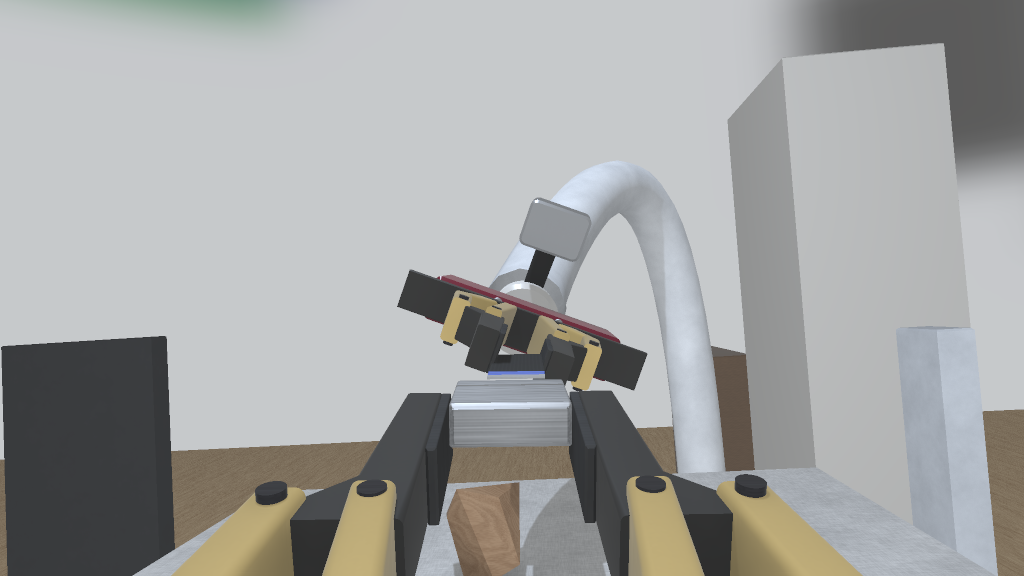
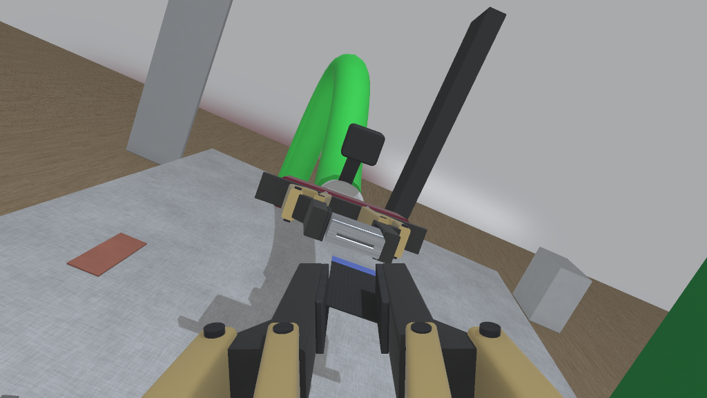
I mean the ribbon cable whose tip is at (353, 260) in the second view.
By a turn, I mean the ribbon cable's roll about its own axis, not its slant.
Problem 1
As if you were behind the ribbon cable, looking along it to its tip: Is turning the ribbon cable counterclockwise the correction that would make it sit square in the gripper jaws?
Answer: Yes
